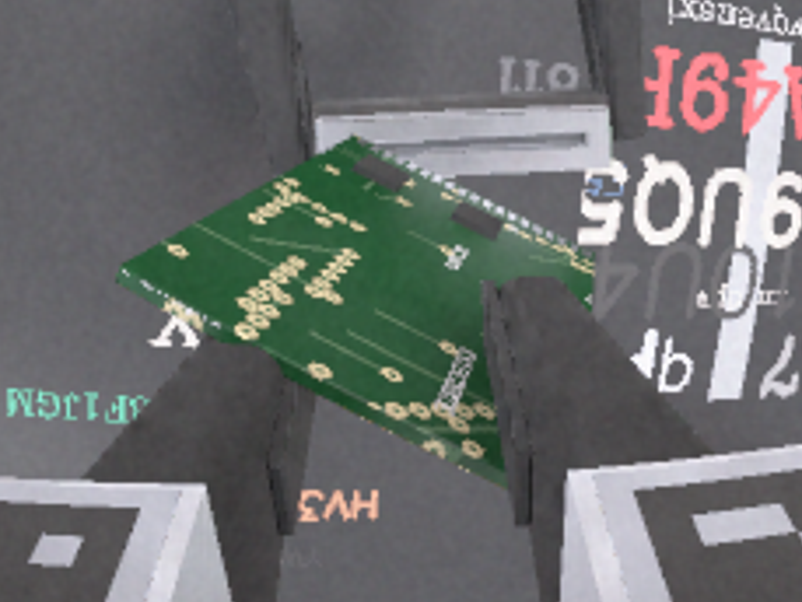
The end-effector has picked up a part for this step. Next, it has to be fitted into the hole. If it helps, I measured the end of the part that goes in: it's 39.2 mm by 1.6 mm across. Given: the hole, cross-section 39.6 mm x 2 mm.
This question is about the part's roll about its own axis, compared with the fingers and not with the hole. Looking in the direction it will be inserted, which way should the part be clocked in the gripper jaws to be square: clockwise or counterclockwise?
Counterclockwise

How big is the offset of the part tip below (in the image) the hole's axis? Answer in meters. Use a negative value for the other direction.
0.0058

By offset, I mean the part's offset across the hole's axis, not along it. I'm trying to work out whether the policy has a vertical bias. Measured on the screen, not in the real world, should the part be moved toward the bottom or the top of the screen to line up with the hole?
Top

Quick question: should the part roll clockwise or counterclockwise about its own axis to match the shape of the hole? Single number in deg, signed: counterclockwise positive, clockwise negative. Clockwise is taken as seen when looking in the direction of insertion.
27

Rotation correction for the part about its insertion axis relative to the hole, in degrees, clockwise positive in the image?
-27

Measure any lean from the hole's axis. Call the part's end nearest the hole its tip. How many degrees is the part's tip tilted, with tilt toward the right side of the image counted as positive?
12°

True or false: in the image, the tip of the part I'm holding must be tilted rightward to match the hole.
False

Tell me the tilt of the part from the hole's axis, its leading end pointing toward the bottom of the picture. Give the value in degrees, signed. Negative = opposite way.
-1

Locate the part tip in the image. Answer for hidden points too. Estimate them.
[472, 198]

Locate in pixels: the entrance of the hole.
[465, 145]

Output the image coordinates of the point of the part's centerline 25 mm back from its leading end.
[441, 243]

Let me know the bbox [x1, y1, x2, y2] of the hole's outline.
[340, 133, 587, 157]

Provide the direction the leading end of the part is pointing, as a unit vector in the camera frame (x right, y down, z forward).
[0.20, -0.20, 0.96]

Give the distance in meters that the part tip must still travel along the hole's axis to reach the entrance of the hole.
Unclear when looking along the axis: about 0.0070 to 0.0230 m. A look from the side would settle it.

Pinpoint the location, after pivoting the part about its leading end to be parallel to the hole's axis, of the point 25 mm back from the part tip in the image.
[486, 239]

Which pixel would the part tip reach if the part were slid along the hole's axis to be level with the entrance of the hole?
[466, 181]

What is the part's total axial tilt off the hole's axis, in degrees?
12
